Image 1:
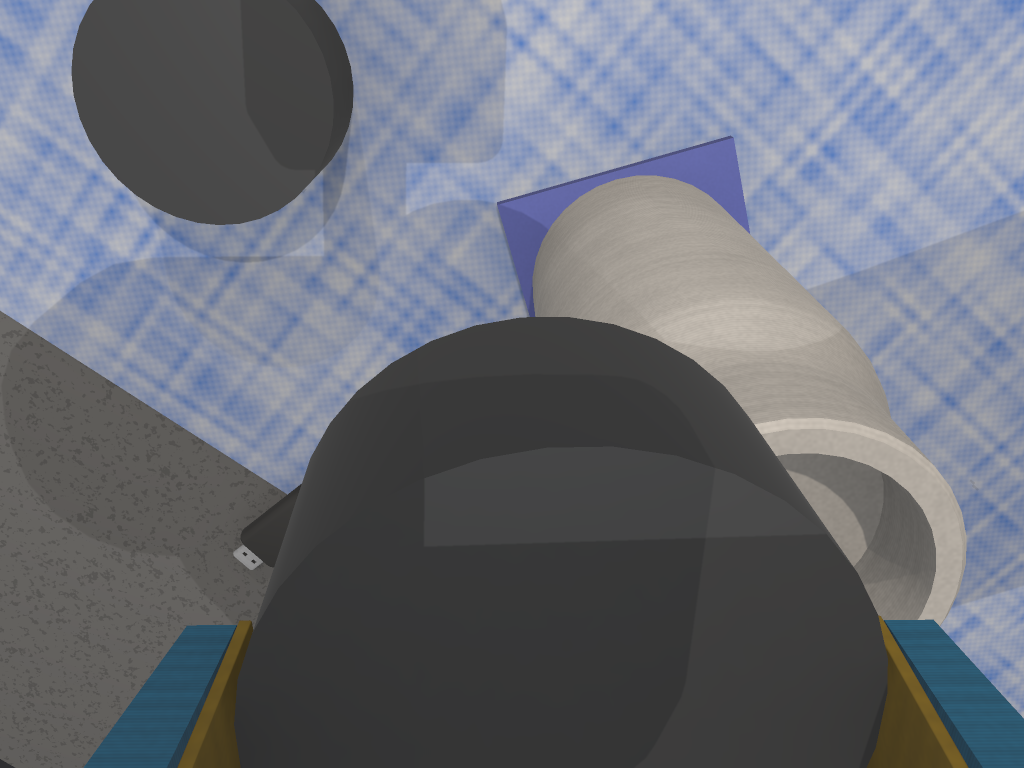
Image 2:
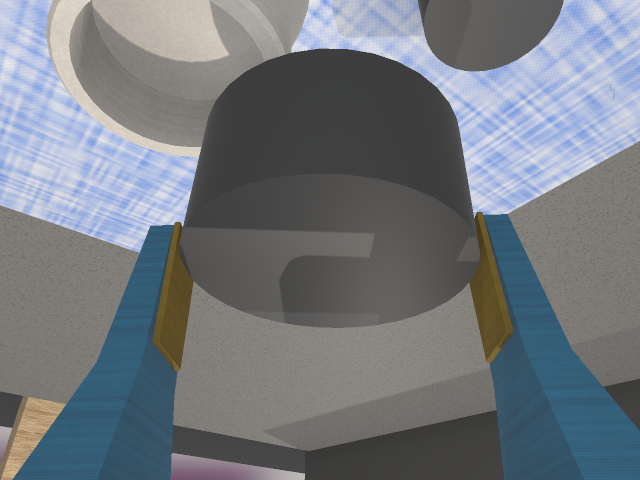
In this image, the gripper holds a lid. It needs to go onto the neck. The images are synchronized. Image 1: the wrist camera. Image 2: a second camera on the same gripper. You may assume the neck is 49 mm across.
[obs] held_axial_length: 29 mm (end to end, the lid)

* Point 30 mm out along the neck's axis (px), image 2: (144, 187)
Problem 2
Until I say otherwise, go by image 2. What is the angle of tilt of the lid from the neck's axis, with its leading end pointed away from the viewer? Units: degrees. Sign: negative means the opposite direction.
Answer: -1
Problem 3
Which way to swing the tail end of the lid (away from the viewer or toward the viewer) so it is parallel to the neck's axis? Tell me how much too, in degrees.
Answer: 1 deg toward
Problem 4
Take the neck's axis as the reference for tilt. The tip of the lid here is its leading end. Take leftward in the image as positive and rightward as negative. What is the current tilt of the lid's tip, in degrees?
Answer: -2°
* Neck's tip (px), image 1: (783, 585)
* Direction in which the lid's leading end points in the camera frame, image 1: [-0.06, -0.40, 0.92]
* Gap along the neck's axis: 10 mm
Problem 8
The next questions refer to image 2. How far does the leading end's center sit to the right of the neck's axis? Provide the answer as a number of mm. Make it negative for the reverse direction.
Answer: 35
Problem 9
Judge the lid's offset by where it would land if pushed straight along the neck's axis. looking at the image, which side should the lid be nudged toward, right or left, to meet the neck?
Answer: left
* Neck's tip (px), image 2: (172, 78)
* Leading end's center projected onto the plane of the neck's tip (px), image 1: (535, 497)
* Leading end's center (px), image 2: (331, 156)
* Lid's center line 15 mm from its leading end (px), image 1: (551, 627)
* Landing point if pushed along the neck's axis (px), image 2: (331, 125)
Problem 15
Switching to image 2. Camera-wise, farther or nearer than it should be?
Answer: Farther
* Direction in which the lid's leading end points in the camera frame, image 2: [0.04, -0.84, 0.55]
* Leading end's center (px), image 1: (538, 542)
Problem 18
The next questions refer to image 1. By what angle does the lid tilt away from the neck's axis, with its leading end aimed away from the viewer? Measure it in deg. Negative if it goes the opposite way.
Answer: 0
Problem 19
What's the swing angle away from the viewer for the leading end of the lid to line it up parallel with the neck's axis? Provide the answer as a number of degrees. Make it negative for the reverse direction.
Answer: 0
